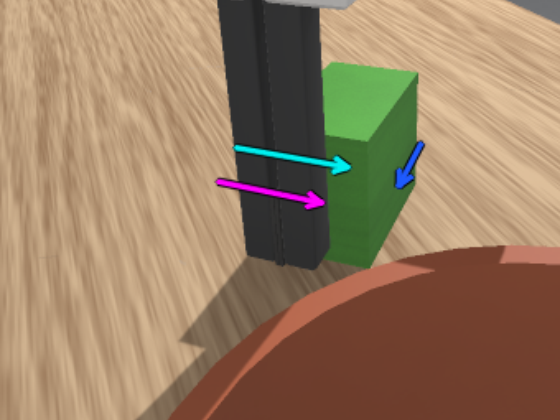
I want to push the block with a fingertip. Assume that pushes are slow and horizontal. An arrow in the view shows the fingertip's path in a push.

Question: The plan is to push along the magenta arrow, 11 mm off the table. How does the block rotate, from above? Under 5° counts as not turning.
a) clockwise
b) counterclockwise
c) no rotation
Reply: b
